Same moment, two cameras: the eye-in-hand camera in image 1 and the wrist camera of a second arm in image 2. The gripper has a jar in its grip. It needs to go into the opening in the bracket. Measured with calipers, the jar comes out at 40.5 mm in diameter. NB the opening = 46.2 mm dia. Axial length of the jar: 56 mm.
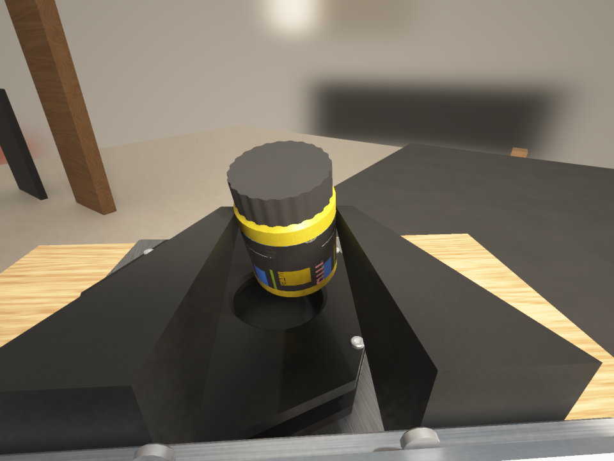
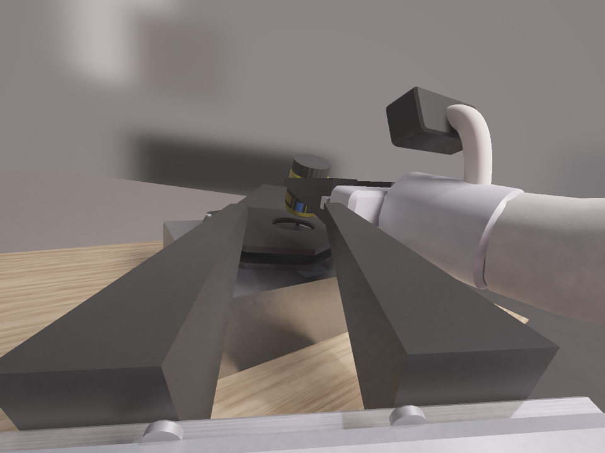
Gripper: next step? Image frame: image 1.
Swing the jar's back end 7° to the right and 17° away from the viewer, pivoting on its lower end. Move the jar 8.7 mm to the left. Then slide it straight in.
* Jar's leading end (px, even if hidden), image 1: [295, 264]
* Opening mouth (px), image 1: [278, 293]
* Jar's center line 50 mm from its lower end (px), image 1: [281, 180]
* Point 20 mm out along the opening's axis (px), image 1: [277, 260]
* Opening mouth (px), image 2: [293, 223]
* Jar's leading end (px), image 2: [301, 208]
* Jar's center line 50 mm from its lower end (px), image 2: [311, 166]
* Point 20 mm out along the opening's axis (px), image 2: [295, 206]
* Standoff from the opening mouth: 17.3 mm
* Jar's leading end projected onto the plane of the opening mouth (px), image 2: [299, 223]
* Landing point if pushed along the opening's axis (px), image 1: [295, 292]
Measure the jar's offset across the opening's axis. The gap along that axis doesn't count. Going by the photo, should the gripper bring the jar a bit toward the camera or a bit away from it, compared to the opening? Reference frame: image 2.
A bit toward the camera, 5.6 mm.
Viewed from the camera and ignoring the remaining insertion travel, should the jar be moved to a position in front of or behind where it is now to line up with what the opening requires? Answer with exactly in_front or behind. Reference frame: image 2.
in_front
